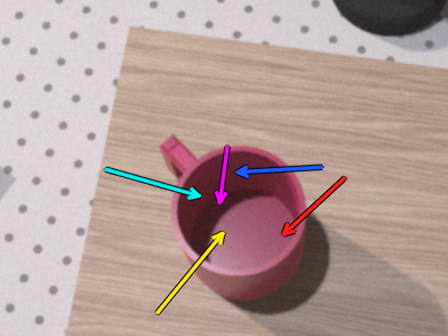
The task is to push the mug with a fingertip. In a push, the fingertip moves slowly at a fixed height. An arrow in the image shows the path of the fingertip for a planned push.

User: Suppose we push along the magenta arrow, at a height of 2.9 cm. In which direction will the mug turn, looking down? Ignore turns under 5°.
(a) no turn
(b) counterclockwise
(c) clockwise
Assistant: b
